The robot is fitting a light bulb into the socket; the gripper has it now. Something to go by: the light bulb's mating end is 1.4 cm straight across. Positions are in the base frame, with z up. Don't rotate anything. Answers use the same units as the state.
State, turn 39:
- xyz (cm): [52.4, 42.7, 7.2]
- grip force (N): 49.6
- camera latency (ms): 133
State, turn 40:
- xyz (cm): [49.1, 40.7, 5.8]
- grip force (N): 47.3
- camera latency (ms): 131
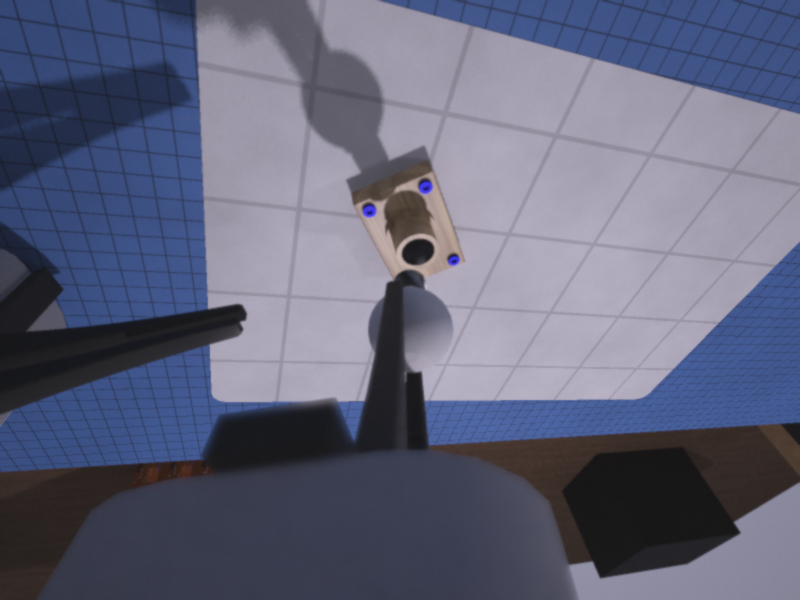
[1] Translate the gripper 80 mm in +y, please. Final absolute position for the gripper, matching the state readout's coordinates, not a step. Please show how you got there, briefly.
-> Now at [49.1, 40.7, 5.8]
Move by [0.0, 8.0, 0.0]
x: 49.1 + 0.0 = 49.1
y: 40.7 + 8.0 = 48.7
z: 5.8 + 0.0 = 5.8
Final answer: [49.1, 48.7, 5.8]

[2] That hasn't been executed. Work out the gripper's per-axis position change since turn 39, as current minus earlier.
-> [-3.3, -2.0, -1.4]
